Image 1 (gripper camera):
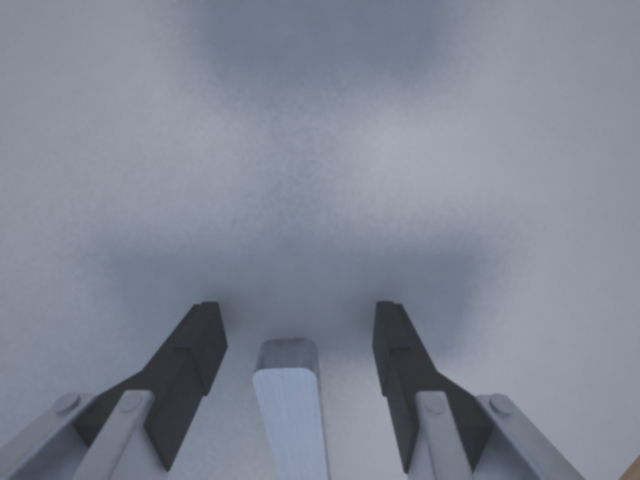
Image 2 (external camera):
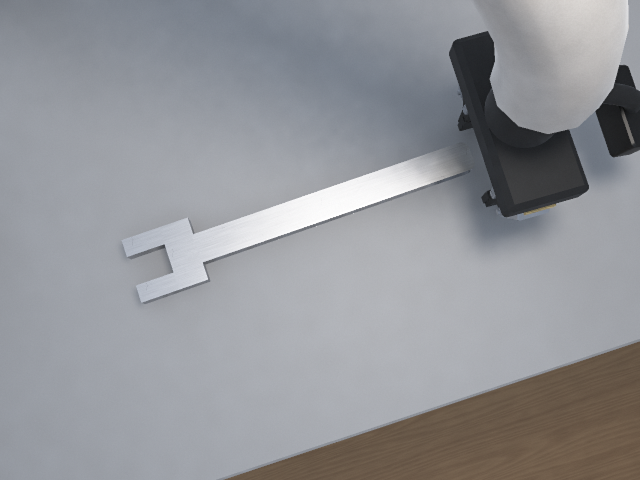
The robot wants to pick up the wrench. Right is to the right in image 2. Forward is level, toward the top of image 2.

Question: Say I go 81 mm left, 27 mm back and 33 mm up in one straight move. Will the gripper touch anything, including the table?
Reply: No
